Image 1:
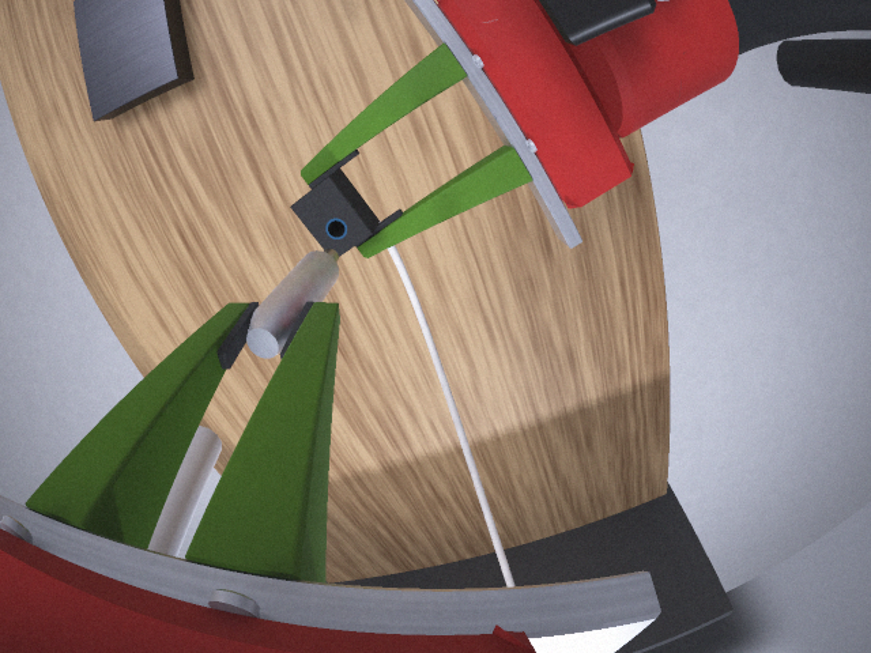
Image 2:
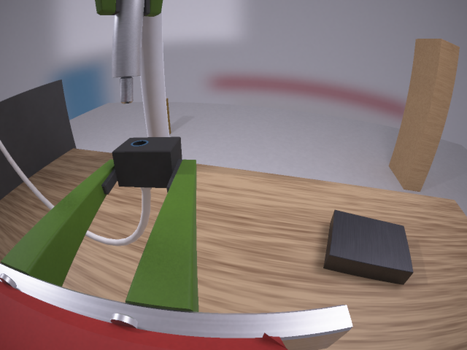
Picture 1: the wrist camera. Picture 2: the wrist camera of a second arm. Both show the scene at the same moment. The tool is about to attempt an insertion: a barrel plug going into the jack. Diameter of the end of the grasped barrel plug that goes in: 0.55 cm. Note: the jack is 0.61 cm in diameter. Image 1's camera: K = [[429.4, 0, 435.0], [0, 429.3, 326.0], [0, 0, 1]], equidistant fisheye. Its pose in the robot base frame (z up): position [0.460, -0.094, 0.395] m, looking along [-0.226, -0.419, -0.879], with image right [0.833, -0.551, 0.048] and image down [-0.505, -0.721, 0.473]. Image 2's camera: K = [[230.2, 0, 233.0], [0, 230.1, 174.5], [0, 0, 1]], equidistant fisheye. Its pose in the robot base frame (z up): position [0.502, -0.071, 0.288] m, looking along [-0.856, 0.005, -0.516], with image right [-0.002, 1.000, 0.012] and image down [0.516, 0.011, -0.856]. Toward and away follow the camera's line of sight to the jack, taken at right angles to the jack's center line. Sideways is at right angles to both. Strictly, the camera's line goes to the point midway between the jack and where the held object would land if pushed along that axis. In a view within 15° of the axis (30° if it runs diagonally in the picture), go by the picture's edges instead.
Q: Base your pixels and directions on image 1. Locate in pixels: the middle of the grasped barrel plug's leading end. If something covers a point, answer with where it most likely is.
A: [331, 255]

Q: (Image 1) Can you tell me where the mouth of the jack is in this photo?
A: [336, 229]

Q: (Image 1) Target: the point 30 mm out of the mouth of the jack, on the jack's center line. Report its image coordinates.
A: [312, 261]

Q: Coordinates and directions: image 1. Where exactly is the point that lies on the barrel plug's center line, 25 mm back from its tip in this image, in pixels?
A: [302, 290]

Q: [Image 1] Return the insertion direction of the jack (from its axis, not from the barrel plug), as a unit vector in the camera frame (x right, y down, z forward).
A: [0.03, -0.51, 0.86]

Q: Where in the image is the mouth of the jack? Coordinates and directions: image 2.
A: [139, 143]

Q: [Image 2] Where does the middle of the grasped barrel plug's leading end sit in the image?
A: [126, 103]

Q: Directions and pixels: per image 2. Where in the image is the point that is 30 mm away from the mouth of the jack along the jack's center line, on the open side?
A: [133, 71]

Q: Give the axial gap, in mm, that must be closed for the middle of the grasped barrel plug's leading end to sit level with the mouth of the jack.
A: 17 mm

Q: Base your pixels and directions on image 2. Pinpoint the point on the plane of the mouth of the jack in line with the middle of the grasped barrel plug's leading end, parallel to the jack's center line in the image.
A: [131, 143]

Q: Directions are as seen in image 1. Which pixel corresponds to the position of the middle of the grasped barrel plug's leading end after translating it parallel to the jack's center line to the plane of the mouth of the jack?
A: [343, 237]

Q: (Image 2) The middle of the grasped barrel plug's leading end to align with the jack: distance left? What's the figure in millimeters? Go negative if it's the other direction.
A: -4

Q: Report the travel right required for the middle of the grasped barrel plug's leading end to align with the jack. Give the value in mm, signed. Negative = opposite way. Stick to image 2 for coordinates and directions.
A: +4

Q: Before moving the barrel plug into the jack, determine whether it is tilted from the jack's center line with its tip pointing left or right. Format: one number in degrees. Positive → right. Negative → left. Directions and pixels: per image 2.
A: -3

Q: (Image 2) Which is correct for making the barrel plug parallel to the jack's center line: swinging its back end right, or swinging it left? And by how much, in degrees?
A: 3° left

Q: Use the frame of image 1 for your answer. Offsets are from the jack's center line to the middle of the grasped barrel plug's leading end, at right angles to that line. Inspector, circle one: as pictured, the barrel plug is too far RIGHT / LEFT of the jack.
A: Right

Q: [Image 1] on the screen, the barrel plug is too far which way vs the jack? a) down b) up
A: a

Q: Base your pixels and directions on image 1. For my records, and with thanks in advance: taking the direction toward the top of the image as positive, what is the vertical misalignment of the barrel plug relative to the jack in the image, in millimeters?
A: -3 mm
